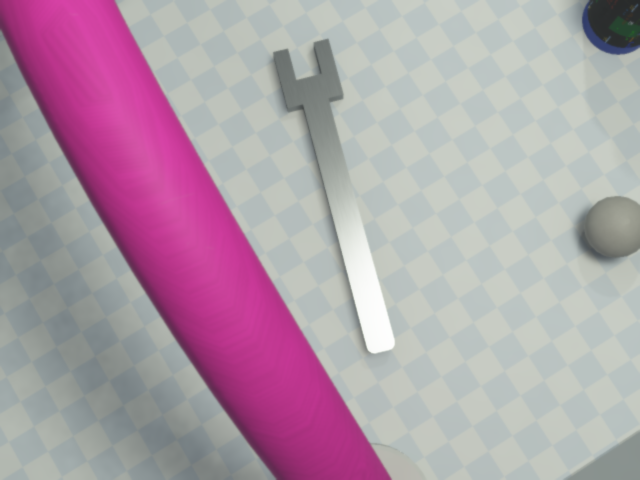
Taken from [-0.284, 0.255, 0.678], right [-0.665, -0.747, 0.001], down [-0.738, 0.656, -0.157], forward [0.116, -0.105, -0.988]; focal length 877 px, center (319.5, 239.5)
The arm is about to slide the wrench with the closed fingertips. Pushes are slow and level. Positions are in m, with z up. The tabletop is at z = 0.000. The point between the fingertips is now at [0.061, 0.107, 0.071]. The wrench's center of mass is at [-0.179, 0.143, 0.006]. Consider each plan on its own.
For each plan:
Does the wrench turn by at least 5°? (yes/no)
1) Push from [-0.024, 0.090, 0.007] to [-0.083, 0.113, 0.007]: no
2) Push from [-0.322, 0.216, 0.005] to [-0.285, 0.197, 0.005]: no
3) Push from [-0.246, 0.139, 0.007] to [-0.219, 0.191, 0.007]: yes
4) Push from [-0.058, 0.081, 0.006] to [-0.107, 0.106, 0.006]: no
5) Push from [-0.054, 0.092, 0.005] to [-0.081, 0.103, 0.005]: no
